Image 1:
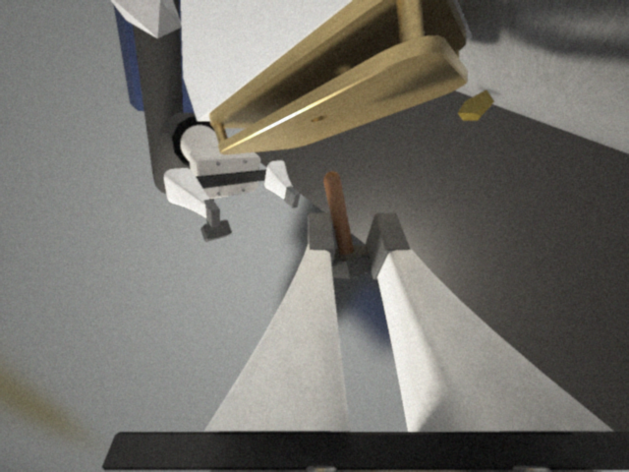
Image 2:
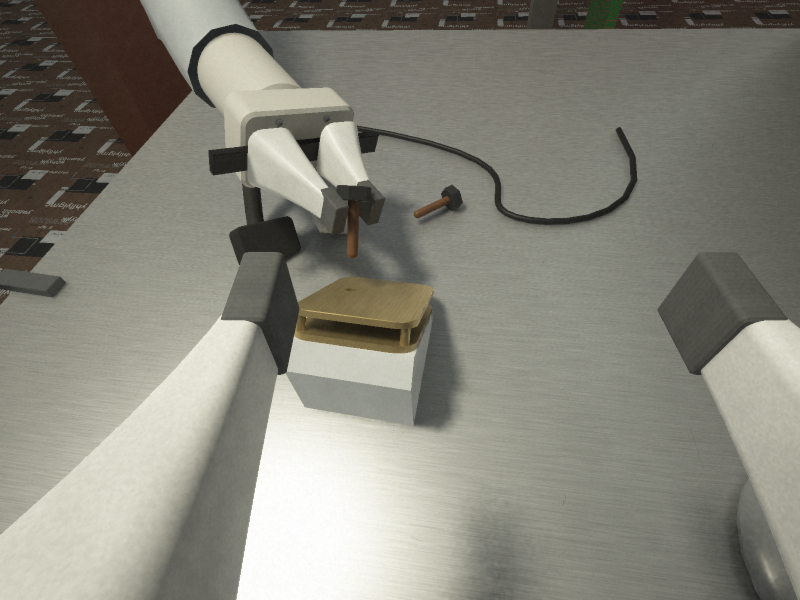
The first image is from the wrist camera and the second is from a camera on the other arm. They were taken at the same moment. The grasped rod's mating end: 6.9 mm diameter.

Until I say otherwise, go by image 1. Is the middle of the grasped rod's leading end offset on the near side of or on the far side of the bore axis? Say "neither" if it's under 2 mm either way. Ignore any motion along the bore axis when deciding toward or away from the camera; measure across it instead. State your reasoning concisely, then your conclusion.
Image 1: tip at (330, 171), bore at (319, 118)
Image 2: tip at (352, 258), bore at (350, 289)
Let g be the gap along the axis, d the offset away from image 1's camera, and s the offset to the right in image 1
s ≈ 0.1 mm
In image 1 it looks 19.7 mm out along the axis: 0.98 g + 0.2 d = 19.7
In image 2 it looks 0.1 mm across the axis (right is positive): 0.64 d + 0.77 s = 0.1
Solving: g = 20.1 mm, d = 0.0 mm
Answer: neither

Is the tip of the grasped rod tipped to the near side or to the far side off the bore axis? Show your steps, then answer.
If it were straight, the grasped rod would be seen about 90° from end-on
It's seen about 88° from end-on
Its rear end leans 90 - 88 = 2° to the near side, so its tip points to the far side
Answer: Far side

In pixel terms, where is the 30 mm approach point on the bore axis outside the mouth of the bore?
(335, 195)

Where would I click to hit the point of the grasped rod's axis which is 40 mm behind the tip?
(348, 262)

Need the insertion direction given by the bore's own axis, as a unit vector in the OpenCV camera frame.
[-0.23, -0.94, -0.26]

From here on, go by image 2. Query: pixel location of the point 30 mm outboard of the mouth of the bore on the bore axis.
(353, 242)

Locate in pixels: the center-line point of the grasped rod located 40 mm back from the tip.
(354, 191)

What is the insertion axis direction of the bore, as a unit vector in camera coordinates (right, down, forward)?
[-0.08, 0.97, 0.24]

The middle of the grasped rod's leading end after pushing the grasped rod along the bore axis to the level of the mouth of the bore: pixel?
(350, 289)

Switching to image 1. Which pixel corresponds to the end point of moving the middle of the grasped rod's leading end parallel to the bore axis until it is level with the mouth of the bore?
(320, 118)
